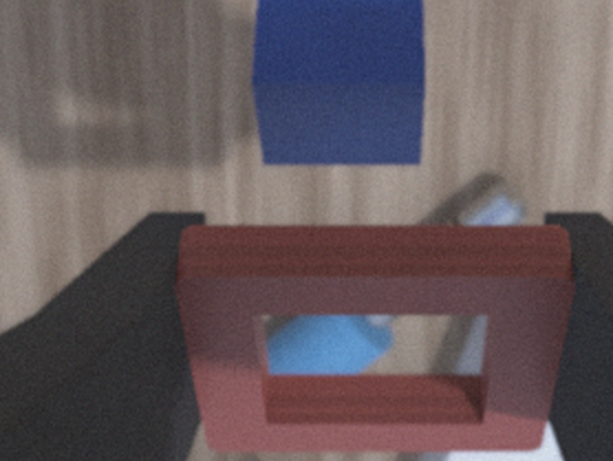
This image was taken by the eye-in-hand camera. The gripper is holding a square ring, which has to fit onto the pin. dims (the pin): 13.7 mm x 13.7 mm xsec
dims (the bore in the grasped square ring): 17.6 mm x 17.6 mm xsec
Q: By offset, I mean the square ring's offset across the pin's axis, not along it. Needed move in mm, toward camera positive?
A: 5 mm

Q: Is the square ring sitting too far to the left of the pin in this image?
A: No

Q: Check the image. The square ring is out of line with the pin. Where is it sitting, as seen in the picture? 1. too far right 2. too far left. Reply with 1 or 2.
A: 1

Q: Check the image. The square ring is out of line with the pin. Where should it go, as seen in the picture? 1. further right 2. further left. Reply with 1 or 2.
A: 2

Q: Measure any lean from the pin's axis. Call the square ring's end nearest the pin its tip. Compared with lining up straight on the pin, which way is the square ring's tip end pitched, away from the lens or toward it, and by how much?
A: Away from the lens, 8°

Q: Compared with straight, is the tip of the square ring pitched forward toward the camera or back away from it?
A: The tip is pitched back away from the camera.

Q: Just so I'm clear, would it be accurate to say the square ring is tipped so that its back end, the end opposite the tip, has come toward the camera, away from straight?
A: Yes
